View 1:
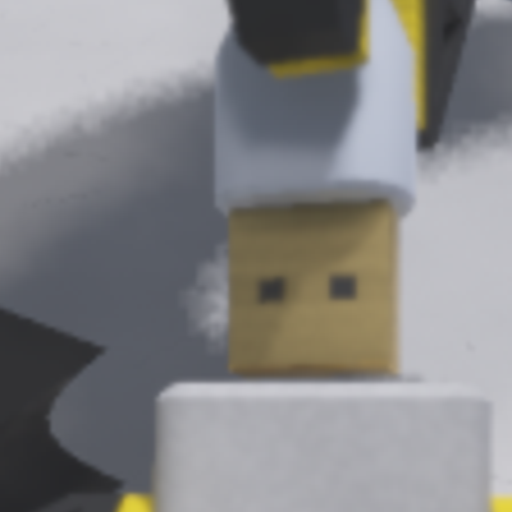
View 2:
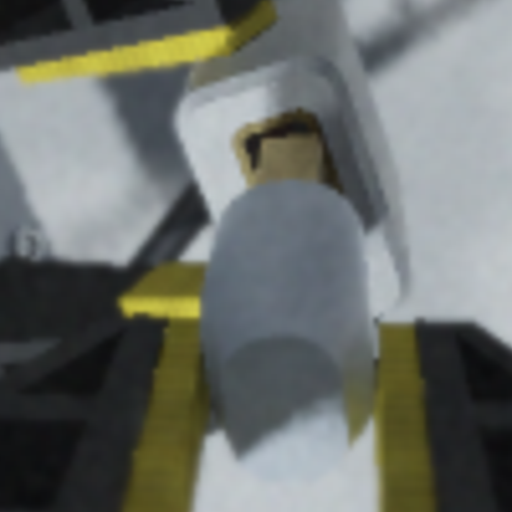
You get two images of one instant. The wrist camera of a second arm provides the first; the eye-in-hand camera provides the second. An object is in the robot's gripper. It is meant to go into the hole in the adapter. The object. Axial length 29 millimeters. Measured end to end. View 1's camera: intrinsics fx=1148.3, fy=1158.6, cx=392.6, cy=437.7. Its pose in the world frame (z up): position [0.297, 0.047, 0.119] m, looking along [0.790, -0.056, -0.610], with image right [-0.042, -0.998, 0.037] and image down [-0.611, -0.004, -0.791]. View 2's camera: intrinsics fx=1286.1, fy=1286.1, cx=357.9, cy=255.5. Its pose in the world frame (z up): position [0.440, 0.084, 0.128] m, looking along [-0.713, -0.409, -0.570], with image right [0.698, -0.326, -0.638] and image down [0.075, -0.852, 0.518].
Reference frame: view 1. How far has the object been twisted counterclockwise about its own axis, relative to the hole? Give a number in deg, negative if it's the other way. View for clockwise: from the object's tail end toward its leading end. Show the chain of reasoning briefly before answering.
Across its leading end, its midline runs from (235, 375) to (395, 370)
Matched to the hole, that would run from (232, 373) to (397, 373)
So it's rolled about 12° clockwise
Answer: -12
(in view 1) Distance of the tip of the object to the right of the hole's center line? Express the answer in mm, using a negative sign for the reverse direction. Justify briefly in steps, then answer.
Leading end at (314, 373), hole at (315, 395)
Gap along the axis ≈ 1.6 mm
Pushed straight in, it lands at (314, 395)
Its miss has a component of 0.8 px left
Scale that way ≈ 13.77 px/mm
Offset = 0.8 / 13.77 = 0.1 mm
Answer: -0.1
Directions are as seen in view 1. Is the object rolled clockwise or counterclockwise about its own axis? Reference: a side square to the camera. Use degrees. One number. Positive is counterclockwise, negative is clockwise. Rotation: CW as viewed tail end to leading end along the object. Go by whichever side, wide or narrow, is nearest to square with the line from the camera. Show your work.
Across its leading end, its midline runs from (235, 375) to (395, 370)
Square to the camera, that would run from (231, 372) to (396, 373)
So it's rolled about 14° clockwise
Answer: -14
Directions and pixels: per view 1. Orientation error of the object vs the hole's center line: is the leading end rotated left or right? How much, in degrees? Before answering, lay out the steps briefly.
Leading end at (314, 373)
20 mm back along its center line: (315, 105)
If it were straight, that would be at (316, 105)
The difference has a component of 0.5 px left
At about 13.44 px/mm, that's 0.5 / 13.44 = 0.0 mm
Its tail end leans asin(0.0 / 20) = 0° that way
Answer: 0°
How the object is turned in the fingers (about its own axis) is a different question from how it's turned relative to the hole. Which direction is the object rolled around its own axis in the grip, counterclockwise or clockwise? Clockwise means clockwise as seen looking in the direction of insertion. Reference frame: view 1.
Counterclockwise
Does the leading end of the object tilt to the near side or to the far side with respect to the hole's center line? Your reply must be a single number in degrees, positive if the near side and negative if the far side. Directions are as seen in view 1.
0
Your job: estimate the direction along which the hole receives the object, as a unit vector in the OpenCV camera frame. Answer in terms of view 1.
[0.00, 1.00, -0.10]
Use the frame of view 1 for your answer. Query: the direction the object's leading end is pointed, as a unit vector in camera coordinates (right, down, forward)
[0.00, 1.00, -0.10]
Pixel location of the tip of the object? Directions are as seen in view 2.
(299, 208)
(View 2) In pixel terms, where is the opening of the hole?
(300, 200)
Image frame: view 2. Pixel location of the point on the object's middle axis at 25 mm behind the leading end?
(287, 372)
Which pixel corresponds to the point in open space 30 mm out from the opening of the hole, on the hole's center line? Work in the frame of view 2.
(287, 403)
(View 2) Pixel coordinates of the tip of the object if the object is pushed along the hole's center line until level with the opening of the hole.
(300, 200)
